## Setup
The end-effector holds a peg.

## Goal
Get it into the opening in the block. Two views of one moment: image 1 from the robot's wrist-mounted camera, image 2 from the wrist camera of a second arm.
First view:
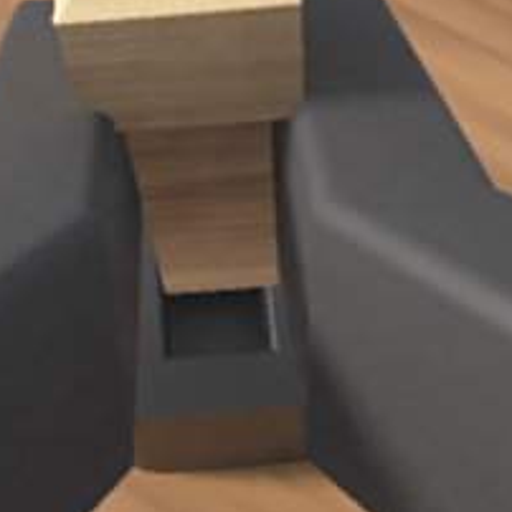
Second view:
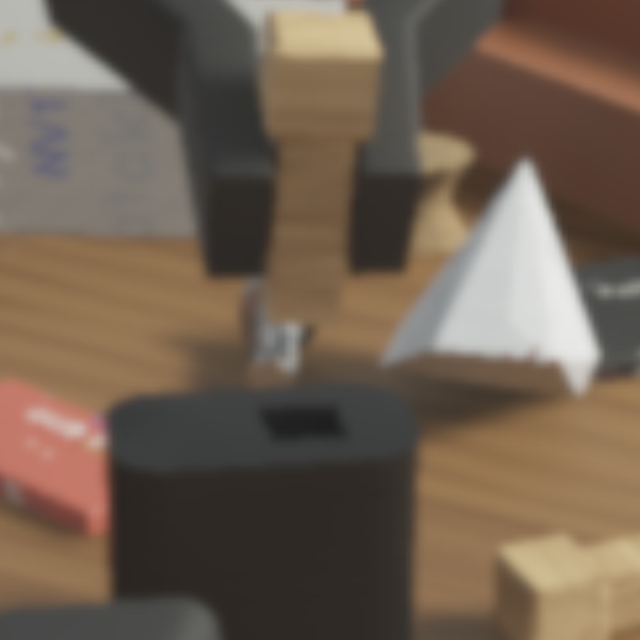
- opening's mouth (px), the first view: (215, 302)
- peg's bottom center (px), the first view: (218, 240)
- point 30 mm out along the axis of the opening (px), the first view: (210, 184)
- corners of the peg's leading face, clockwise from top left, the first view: (163, 197), (269, 189), (277, 284), (165, 293)
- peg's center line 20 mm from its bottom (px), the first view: (201, 116)
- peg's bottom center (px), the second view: (300, 308)
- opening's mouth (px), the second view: (302, 420)
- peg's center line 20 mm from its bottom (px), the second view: (310, 177)
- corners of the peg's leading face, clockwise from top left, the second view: (261, 291), (330, 292), (339, 325), (268, 324)
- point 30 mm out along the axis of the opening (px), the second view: (304, 222)
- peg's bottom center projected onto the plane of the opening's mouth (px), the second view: (298, 421)
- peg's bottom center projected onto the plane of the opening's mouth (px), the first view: (220, 300)
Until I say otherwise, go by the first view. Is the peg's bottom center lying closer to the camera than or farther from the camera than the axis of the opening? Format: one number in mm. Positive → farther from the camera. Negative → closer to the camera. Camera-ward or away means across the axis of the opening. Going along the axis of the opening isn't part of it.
0.2
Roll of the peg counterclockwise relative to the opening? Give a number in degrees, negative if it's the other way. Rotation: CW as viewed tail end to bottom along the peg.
-2
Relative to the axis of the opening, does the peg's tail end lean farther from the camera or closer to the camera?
farther
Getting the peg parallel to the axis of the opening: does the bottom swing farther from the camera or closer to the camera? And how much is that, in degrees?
6° farther
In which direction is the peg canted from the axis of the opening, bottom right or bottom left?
right
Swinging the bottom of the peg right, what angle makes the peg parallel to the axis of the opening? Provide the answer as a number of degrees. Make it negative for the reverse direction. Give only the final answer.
-3
